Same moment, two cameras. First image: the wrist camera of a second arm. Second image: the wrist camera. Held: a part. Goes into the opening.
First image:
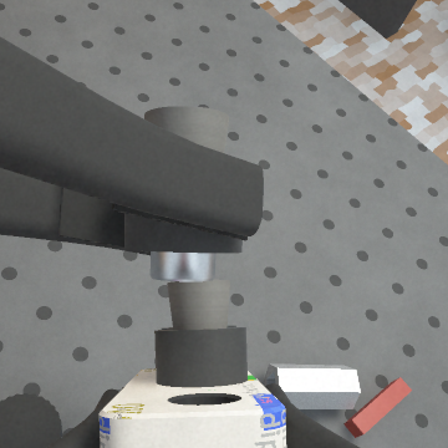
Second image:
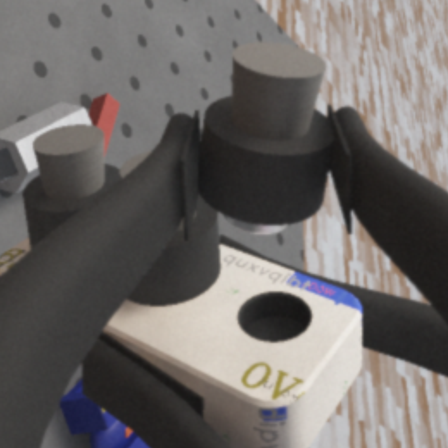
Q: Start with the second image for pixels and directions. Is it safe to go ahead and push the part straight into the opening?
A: Not yet. Tilt the part's tail end 10° left and 2° farther from the camera, pivoting on its tip. Shift the part 3.3 mm right and 3.1 mm farther from the camera. Then slide it straight in.
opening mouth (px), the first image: (204, 398)
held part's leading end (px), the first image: (182, 278)
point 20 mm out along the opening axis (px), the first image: (201, 317)
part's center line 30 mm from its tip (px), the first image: (185, 151)
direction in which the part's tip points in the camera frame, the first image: [-0.03, 0.98, 0.17]
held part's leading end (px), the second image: (256, 214)
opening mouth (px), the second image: (274, 315)
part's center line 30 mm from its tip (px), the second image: (274, 92)
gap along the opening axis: 29.6 mm
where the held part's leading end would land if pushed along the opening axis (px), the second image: (261, 324)
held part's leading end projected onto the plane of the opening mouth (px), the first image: (186, 398)

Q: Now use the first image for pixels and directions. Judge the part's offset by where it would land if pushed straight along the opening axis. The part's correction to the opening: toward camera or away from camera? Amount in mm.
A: Toward camera, 1.0 mm.

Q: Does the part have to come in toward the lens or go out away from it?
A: in
